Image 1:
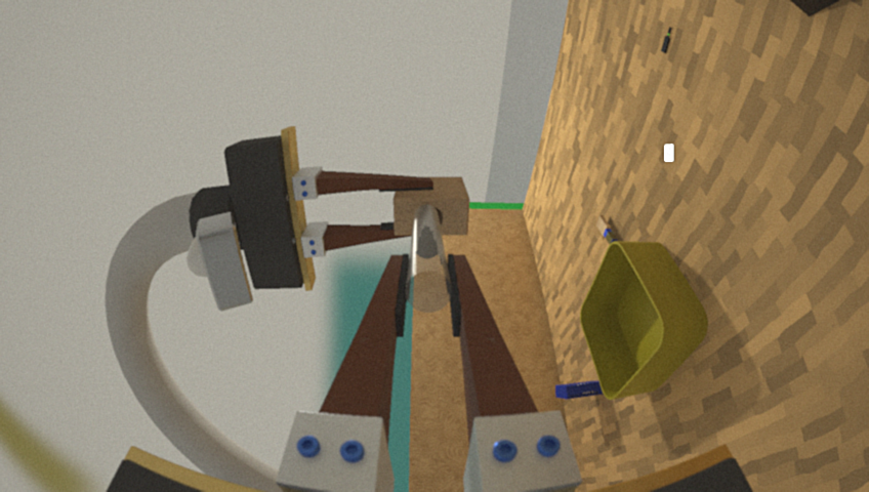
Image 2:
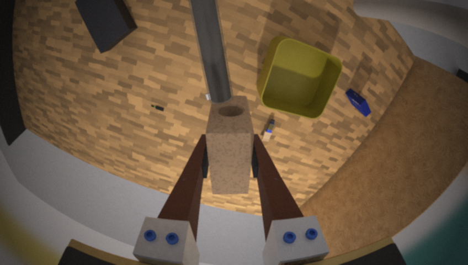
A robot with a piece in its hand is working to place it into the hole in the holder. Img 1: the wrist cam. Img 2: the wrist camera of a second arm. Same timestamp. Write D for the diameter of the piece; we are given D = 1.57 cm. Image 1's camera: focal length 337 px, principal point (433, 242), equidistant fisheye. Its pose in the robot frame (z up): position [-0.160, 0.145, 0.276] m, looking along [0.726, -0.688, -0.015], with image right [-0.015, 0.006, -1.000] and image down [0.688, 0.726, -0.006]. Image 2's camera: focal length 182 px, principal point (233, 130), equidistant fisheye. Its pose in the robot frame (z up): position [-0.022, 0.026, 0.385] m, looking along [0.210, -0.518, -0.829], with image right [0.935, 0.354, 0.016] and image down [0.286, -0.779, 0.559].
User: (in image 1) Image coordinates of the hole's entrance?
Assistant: (430, 218)
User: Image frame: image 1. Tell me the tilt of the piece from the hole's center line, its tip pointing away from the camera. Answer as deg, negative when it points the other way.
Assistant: 9
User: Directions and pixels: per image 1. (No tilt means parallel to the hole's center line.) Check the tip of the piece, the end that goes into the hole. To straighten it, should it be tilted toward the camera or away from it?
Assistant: Toward the camera
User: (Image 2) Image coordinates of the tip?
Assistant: (221, 99)
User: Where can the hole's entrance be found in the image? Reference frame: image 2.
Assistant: (230, 109)
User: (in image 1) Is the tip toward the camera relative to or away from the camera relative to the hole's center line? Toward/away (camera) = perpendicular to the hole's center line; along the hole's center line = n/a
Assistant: toward
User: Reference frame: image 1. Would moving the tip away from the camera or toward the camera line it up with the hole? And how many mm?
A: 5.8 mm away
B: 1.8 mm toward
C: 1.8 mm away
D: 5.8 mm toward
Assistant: A
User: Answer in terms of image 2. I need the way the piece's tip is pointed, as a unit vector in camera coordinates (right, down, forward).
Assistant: [0.15, 0.83, 0.54]
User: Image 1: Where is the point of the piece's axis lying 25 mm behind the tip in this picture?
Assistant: (426, 225)
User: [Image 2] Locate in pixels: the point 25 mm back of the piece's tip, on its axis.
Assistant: (214, 62)
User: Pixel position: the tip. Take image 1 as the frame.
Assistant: (426, 215)
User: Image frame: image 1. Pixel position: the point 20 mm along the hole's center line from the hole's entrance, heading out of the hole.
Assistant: (431, 230)
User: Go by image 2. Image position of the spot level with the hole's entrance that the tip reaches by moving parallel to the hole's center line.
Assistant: (221, 112)
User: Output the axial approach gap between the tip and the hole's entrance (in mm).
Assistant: 8.9 mm
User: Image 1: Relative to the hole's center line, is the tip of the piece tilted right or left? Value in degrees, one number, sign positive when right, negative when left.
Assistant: -1
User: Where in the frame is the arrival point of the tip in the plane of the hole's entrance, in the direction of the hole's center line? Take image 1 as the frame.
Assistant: (426, 211)
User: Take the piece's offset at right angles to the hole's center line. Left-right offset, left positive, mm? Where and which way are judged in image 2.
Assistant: 5.9 mm
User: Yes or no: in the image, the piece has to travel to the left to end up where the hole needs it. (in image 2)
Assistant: No
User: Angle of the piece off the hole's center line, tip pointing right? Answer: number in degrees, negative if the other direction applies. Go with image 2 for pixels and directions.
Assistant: 9
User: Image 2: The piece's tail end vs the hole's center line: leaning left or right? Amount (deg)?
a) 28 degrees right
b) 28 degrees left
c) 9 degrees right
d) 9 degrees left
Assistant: d
